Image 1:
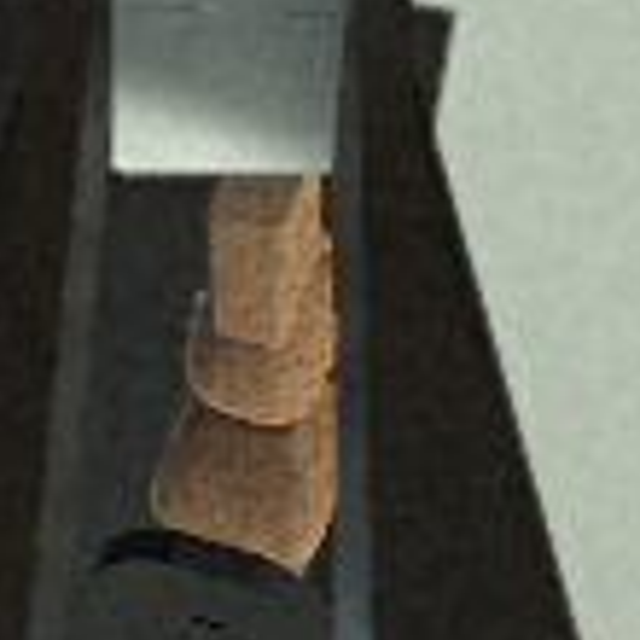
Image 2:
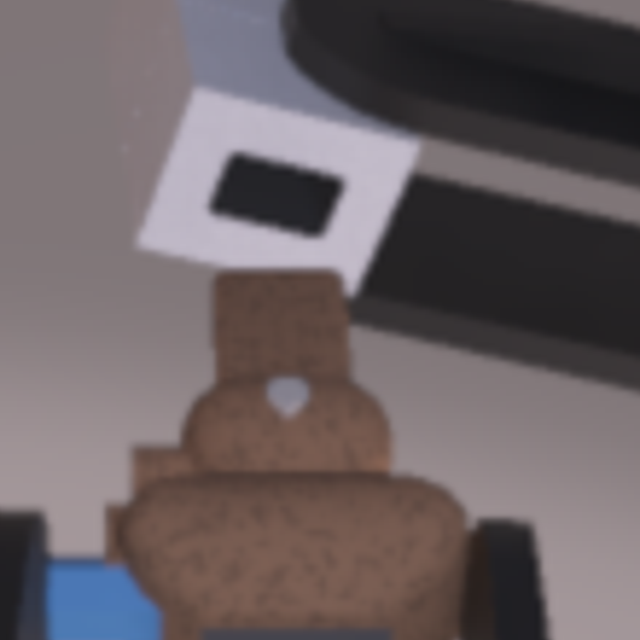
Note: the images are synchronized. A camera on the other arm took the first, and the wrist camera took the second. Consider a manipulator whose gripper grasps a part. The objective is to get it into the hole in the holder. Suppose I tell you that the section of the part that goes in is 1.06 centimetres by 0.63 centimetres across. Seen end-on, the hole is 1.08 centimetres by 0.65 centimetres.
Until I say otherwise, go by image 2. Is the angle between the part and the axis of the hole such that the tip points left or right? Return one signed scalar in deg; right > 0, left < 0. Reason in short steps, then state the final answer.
Tip at (278, 298)
30 mm back along its center line: (290, 548)
If it were straight, that would be at (333, 539)
The difference has a component of 44.8 px left
At about 13.95 px/mm, that's 44.8 / 13.95 = 3.2 mm
Its tail end leans asin(3.2 / 30) = 6° that way, so its tip points right
Answer: 6
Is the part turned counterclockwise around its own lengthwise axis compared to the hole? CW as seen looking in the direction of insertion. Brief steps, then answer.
Across its tip, its midline runs from (216, 298) to (340, 298)
Matched to the hole, that would run from (220, 281) to (335, 314)
So it's rolled about 19° counterclockwise
Answer: yes
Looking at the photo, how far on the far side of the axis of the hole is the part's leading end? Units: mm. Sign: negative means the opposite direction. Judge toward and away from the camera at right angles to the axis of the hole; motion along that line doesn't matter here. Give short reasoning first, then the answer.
Image 2: tip at (278, 298), hole at (277, 195)
Image 1: tip at (264, 172), hole at (220, 77)
Let g be the gap along the axis, d the offset away from image 2's camera, and s the offset to the right in image 2
s ≈ -1.8 mm
In image 2 it looks 8.0 mm out along the axis: 0.55 g + 0.83 d + 0.01 s = 8.0
In image 1 it looks 3.6 mm across the axis (right is positive): 0.87 d - 0.49 s = 3.6
Solving: g = 9.9 mm, d = 3.1 mm
Answer: 3.1
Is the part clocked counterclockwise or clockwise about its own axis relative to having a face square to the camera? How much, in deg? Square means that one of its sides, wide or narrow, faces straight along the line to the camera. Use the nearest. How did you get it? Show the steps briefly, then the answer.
Across its tip, its midline runs from (216, 298) to (340, 298)
Square to the camera, that would run from (216, 301) to (340, 294)
So it's rolled about 4° clockwise
Answer: 4° clockwise
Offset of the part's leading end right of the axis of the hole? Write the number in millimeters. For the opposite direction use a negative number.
-1.8
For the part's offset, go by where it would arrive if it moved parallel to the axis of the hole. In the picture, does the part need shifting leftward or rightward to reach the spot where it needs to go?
It needs shifting rightward.
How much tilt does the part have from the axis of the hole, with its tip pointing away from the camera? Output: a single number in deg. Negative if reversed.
0
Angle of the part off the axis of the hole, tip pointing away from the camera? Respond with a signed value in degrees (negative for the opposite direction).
0
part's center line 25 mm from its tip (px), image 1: (268, 364)
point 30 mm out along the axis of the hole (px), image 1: (210, 346)
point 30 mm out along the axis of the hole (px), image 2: (330, 416)
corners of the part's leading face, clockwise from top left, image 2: (217, 268), (341, 267), (338, 327), (216, 327)
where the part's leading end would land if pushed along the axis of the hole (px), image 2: (263, 231)
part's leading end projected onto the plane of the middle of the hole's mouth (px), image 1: (269, 78)
